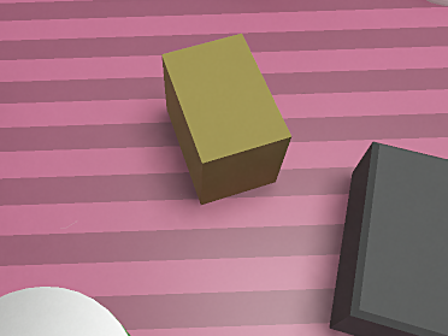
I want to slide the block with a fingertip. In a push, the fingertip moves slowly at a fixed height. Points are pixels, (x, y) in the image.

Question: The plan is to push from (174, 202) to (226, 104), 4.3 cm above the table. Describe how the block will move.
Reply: It slides, and turns counterclockwise by about 30° (seen from above).
